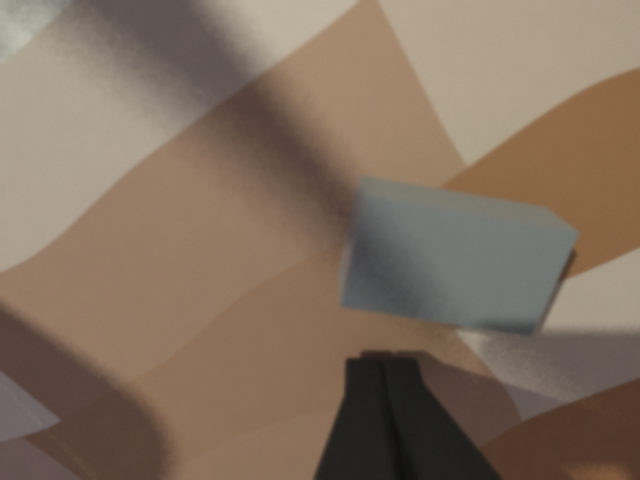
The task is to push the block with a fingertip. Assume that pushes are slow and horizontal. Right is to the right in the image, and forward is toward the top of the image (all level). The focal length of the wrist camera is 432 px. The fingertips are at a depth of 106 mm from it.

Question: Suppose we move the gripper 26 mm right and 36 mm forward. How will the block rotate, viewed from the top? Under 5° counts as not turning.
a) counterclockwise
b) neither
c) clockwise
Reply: a
